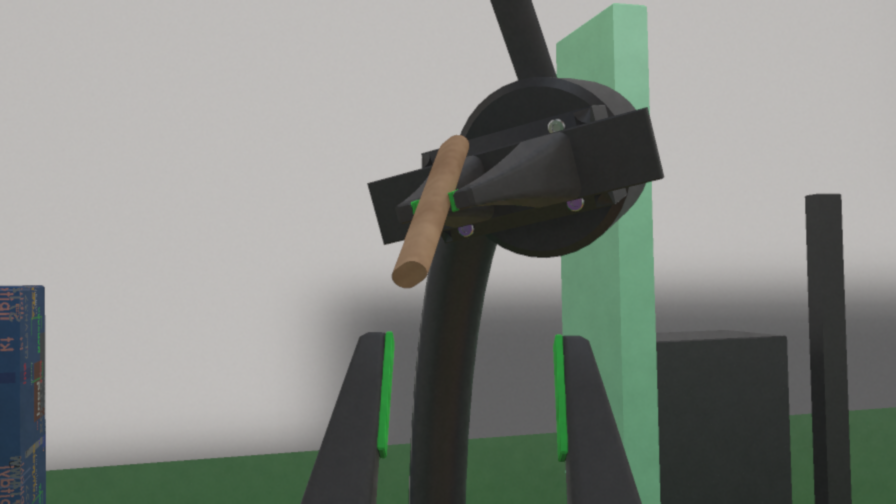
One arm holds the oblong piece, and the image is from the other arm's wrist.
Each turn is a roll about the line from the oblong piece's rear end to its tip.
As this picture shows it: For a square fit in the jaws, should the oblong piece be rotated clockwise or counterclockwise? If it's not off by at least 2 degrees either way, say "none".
Clockwise
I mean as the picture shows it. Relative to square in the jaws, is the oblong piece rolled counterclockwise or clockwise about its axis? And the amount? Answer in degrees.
23 degrees counterclockwise
